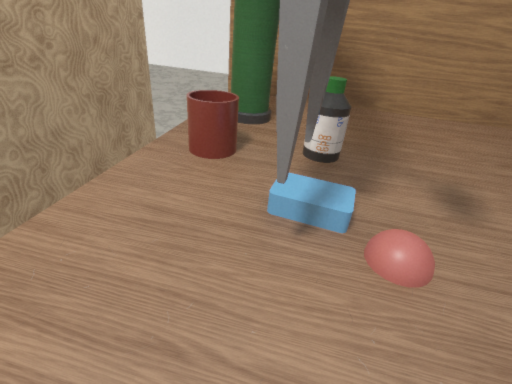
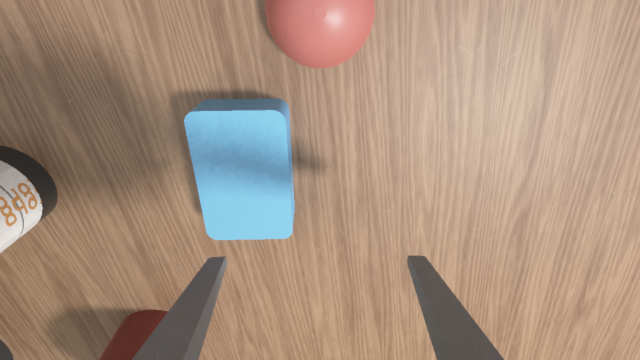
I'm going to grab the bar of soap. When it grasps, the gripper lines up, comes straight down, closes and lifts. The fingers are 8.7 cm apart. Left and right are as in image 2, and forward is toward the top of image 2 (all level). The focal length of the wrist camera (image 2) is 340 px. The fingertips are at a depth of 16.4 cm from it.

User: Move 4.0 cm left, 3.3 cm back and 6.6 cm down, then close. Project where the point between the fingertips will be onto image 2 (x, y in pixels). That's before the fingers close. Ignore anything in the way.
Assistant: (259, 233)

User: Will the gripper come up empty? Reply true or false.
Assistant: true

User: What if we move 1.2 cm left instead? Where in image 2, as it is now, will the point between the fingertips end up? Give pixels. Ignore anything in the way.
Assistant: (291, 259)

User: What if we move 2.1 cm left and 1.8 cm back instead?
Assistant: (276, 287)

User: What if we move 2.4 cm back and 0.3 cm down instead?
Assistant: (317, 290)

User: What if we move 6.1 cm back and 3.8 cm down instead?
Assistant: (317, 293)
